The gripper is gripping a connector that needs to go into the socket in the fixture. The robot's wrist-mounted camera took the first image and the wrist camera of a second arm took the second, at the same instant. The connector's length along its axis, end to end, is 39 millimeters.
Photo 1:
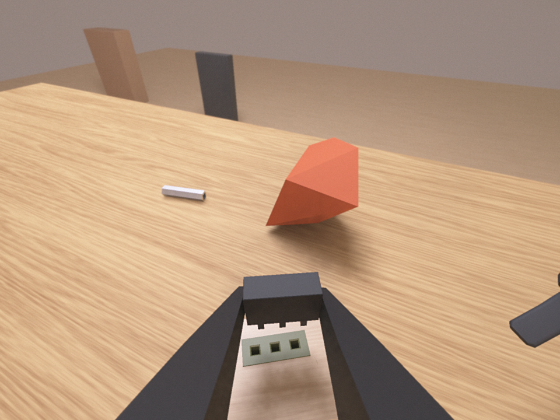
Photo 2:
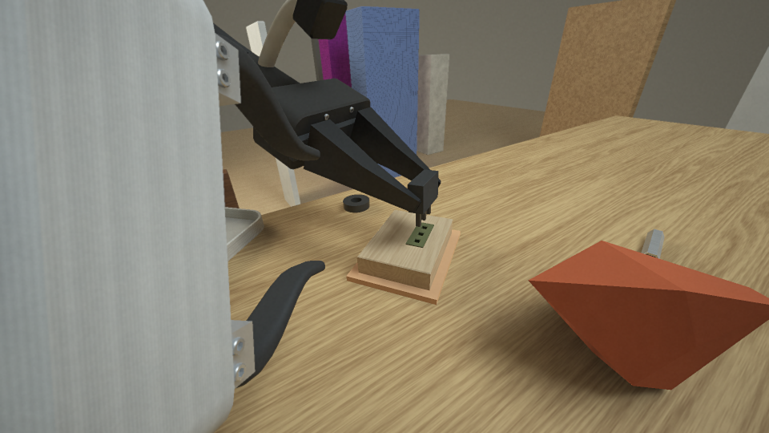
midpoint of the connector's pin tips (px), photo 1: [282, 324]
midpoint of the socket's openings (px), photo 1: [275, 347]
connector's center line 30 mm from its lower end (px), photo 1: [282, 295]
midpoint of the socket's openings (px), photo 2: [420, 233]
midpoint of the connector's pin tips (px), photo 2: [423, 219]
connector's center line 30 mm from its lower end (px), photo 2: [423, 187]
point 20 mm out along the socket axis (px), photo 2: [421, 214]
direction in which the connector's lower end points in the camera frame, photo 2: [0.06, 0.89, 0.46]
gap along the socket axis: 18.2 mm
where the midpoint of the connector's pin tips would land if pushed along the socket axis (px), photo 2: [423, 236]
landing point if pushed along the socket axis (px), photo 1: [281, 340]

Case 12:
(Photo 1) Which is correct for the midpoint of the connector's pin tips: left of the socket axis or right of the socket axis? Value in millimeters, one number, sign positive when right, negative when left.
4.0

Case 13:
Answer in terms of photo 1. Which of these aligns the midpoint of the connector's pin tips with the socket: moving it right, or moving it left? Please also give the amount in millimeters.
left, 4.0 mm

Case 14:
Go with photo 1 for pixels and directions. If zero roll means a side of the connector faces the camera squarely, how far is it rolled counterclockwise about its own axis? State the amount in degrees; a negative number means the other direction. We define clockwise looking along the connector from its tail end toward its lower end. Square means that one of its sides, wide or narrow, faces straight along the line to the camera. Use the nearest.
4

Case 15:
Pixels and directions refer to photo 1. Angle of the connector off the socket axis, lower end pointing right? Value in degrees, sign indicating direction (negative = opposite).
1

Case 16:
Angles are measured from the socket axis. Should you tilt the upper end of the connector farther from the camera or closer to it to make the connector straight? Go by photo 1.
farther

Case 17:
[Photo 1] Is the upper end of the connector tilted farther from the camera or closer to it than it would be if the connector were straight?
closer

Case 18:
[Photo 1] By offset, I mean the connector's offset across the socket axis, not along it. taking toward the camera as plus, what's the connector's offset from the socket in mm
-4.2 mm

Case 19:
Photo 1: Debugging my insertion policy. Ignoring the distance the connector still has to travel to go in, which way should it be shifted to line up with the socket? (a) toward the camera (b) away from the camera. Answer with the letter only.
a

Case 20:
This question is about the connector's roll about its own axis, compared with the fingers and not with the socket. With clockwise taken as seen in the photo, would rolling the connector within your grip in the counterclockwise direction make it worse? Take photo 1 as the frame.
Yes

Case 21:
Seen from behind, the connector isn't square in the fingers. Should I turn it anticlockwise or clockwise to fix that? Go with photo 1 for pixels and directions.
clockwise

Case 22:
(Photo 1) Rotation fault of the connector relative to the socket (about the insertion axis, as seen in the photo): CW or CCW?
CW

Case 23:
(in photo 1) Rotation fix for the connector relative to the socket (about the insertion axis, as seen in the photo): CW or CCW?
CCW

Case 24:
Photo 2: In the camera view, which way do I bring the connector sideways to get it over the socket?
To the left

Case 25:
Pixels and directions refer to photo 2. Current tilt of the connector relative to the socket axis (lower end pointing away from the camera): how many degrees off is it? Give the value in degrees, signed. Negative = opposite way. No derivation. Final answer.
-2
